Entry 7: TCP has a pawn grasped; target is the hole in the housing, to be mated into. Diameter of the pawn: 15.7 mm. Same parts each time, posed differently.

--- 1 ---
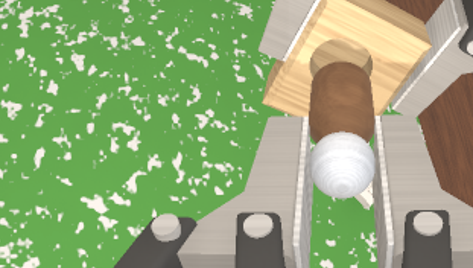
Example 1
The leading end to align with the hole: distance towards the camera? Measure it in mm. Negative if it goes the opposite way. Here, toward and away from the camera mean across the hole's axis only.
0.0
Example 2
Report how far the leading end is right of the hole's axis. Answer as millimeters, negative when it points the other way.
0.0
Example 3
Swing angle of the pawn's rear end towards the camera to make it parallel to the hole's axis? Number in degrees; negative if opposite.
0
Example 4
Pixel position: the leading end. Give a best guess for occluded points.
(341, 86)

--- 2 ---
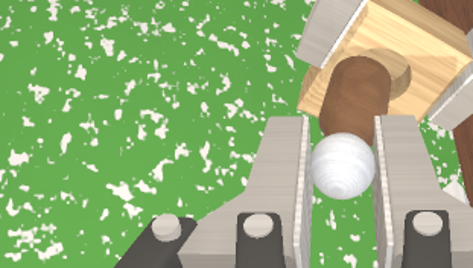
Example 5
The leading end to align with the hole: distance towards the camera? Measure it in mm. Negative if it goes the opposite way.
-3.1
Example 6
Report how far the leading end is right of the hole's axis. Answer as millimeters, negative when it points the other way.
-4.8
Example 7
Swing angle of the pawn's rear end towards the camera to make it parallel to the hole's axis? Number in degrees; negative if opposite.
3
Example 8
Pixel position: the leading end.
(361, 80)

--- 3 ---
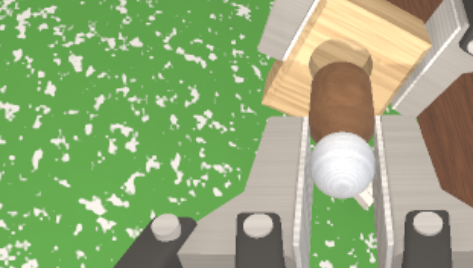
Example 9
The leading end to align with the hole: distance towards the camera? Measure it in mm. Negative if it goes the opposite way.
0.5
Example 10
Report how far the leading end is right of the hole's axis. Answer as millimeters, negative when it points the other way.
0.0
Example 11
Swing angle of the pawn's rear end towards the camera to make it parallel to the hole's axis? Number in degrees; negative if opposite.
0
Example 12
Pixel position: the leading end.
(341, 86)

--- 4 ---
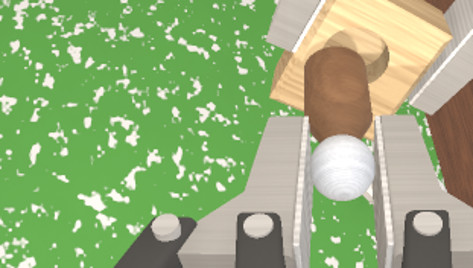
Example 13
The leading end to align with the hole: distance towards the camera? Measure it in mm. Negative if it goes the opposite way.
0.8
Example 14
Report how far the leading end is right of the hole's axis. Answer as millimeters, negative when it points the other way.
-5.4
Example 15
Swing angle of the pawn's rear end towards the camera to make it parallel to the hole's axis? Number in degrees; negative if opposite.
11
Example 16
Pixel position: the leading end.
(334, 68)

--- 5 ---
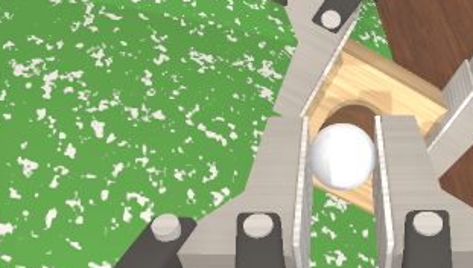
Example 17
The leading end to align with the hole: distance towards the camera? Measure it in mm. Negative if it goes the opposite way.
-0.1
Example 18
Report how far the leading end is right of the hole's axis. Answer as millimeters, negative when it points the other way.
-0.2
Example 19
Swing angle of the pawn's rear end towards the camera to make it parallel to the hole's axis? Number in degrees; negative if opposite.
-16
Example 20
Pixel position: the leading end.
(354, 132)
